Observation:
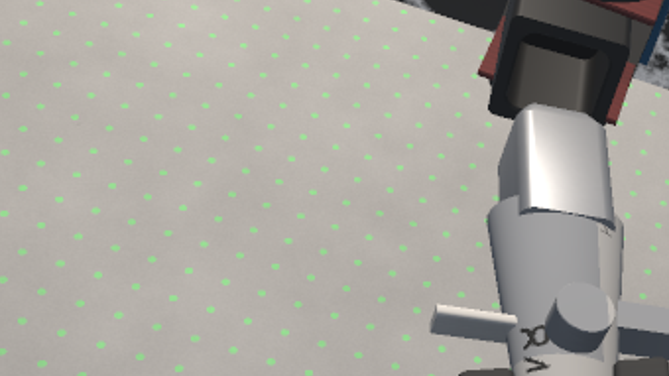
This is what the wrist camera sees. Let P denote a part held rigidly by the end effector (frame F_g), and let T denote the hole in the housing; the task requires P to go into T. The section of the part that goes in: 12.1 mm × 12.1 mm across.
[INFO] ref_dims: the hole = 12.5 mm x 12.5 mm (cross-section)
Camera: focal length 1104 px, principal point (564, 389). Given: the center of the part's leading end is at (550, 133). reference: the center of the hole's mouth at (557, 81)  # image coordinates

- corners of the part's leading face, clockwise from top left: (526, 101), (593, 115), (572, 163), (508, 151)
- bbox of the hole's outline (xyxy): [503, 30, 613, 127]
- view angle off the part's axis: 44 deg
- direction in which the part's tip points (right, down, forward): [-0.05, -0.84, 0.54]
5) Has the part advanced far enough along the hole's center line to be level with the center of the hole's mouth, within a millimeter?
no
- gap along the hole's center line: 12 mm
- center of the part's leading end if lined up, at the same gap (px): (550, 133)
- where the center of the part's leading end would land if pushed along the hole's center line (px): (556, 81)
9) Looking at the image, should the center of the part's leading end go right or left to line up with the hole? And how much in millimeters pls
0 mm
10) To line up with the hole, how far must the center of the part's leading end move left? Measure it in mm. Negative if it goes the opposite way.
0
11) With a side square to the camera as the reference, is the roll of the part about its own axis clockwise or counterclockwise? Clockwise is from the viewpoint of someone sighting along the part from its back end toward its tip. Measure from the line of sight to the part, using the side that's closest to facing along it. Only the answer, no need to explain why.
clockwise
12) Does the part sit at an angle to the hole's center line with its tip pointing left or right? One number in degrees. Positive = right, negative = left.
-8
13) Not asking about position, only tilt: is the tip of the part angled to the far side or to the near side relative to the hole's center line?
near side
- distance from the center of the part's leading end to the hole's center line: 0 mm
